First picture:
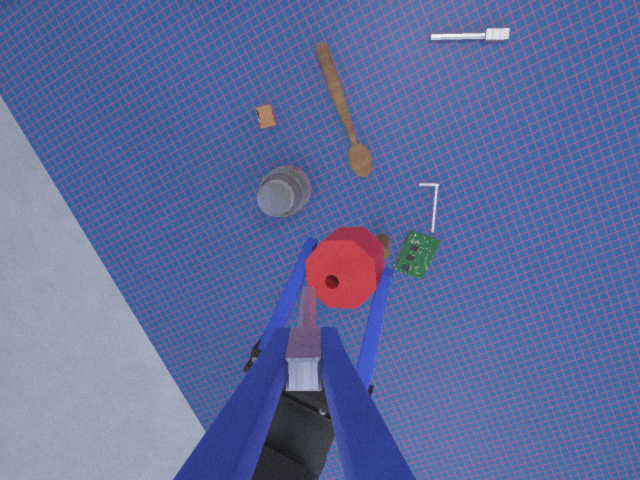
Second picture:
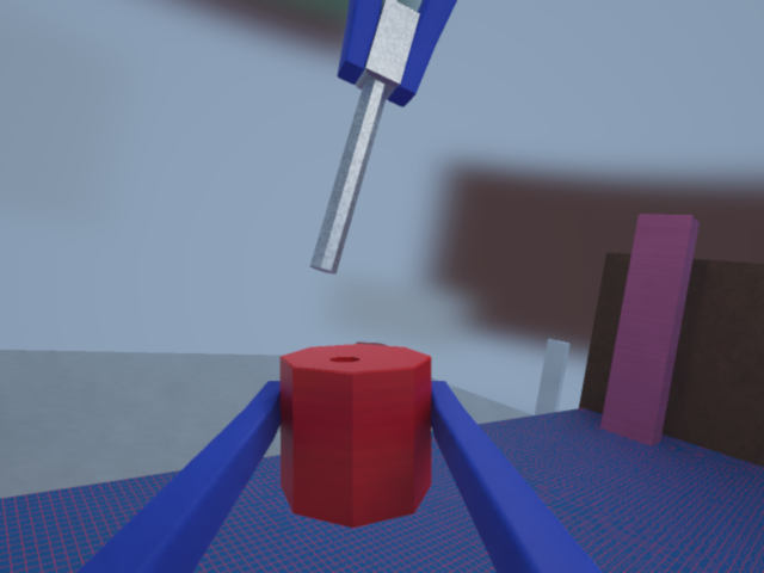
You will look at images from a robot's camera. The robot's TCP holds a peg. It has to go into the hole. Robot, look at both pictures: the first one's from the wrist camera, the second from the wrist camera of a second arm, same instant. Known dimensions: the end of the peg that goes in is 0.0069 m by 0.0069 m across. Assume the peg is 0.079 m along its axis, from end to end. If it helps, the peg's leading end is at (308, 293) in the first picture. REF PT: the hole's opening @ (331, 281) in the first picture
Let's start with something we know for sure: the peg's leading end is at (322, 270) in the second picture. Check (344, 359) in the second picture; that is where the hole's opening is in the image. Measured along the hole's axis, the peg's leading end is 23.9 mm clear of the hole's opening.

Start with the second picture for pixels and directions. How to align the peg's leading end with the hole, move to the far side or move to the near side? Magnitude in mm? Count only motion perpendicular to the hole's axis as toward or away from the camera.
1 mm to the near side
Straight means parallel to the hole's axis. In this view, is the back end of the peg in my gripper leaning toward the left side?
No
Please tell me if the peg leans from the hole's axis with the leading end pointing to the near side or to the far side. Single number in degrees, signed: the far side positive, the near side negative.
-8
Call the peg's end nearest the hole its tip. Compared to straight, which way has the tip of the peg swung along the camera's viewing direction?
Toward the camera
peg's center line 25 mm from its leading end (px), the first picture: (307, 310)
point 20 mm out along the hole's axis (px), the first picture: (321, 295)
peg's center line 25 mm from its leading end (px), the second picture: (347, 183)
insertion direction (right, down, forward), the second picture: [0.00, 1.00, 0.01]
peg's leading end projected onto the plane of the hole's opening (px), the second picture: (323, 359)
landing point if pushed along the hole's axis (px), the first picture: (322, 277)
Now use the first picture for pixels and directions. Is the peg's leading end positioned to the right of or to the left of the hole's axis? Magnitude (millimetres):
6 mm left
